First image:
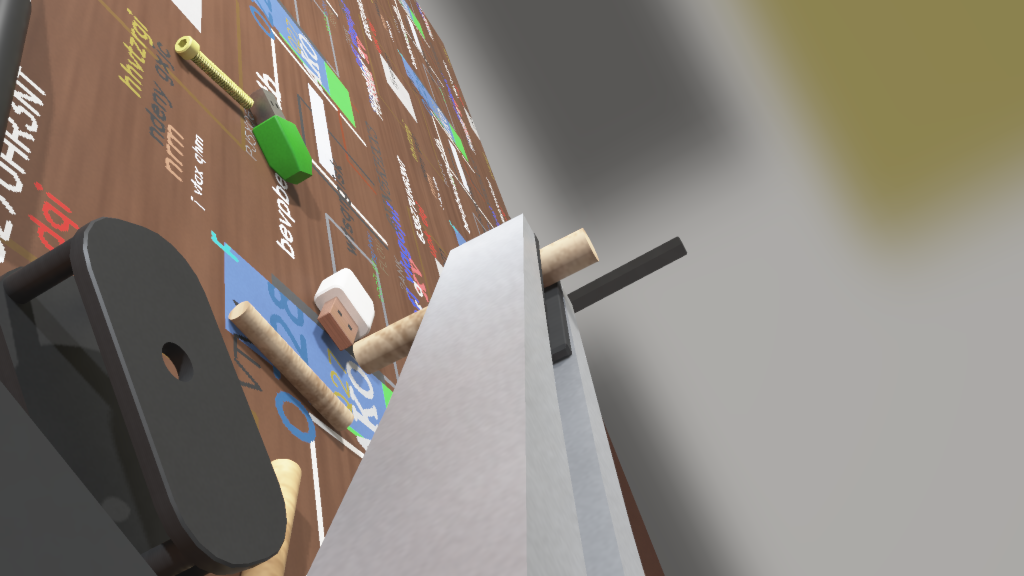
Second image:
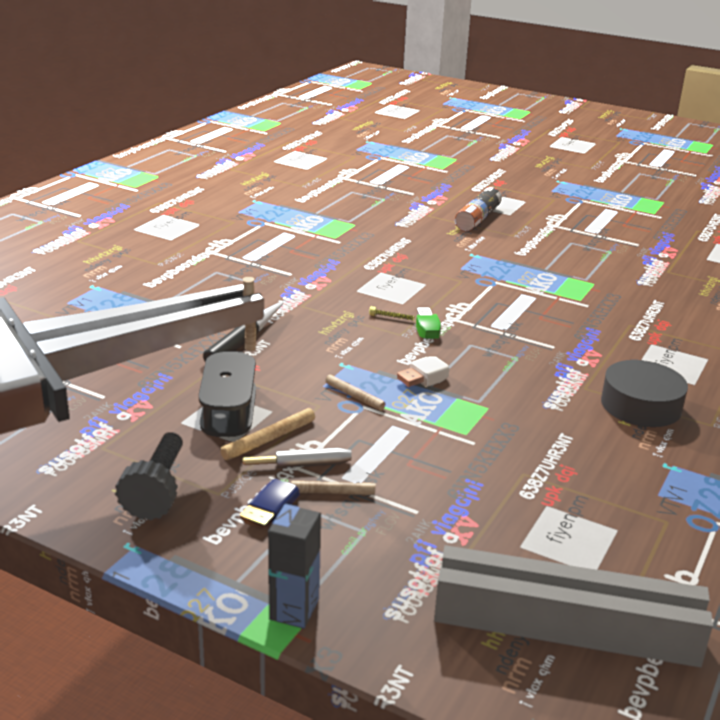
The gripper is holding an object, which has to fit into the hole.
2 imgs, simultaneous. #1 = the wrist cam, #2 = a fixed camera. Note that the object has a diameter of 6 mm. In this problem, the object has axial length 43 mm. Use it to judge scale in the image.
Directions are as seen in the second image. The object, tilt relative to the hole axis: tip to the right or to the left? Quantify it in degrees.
1° right
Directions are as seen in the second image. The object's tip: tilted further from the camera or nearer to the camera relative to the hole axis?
Further
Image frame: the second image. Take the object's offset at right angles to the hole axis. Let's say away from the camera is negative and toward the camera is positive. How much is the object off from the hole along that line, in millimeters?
+11 mm
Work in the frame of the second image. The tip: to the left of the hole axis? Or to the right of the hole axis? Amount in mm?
15 mm right
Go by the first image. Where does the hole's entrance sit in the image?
(177, 361)
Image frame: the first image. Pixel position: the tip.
(362, 358)
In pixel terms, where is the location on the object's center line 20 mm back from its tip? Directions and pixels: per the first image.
(464, 307)
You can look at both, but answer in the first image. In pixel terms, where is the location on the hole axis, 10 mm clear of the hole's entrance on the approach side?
(228, 333)
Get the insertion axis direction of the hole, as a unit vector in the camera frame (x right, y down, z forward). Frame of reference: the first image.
[-0.87, 0.47, 0.16]
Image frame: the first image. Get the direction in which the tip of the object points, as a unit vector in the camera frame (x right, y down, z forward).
[-0.88, 0.44, 0.18]
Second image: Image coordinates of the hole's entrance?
(225, 374)
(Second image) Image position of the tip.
(251, 348)
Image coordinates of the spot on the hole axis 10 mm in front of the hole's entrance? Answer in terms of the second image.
(225, 359)
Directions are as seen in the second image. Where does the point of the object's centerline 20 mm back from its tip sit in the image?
(249, 317)
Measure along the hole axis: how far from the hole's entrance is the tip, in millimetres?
23 mm
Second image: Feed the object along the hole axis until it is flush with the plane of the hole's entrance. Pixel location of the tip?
(251, 383)
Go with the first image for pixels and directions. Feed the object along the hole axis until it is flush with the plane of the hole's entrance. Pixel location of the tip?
(252, 417)
